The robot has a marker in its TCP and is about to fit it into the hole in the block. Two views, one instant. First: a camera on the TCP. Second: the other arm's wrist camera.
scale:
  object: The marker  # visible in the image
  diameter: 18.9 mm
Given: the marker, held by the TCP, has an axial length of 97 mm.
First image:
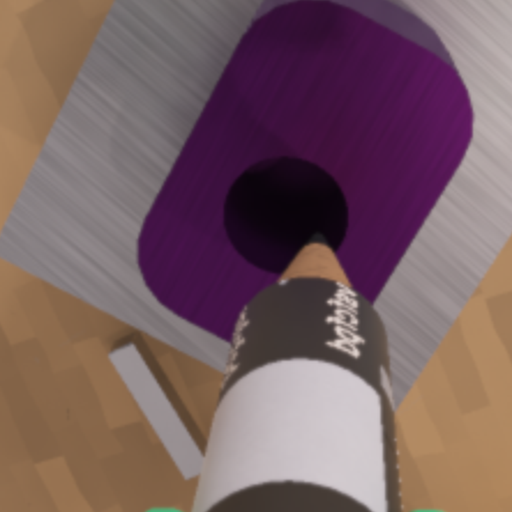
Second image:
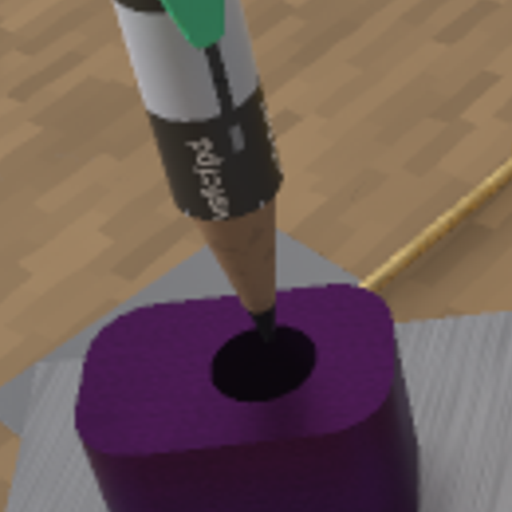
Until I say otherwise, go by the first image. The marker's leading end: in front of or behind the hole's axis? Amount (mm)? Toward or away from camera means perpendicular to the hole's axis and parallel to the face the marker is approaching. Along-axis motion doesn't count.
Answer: Behind, 3.0 mm
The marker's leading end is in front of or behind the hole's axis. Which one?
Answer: Behind
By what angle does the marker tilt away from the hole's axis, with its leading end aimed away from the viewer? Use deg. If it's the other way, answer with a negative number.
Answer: 0
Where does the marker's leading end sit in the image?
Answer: (318,239)
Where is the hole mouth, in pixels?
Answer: (285,216)
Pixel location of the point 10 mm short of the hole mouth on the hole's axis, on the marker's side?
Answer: (281,239)
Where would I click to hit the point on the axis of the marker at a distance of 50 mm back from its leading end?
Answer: (306,401)
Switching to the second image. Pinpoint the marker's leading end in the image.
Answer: (269,337)
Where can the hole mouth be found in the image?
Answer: (263,362)
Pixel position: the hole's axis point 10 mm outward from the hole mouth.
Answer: (252,323)
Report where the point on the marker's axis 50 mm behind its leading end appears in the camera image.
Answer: (211,126)
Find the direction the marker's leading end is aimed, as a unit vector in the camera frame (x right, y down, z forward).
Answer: [0.06, 0.76, 0.65]
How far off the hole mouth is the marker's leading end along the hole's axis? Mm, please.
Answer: 0.2 mm
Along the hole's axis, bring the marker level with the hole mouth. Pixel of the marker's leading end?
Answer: (269,338)
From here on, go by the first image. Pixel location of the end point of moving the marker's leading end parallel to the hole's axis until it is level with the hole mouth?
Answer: (318,238)
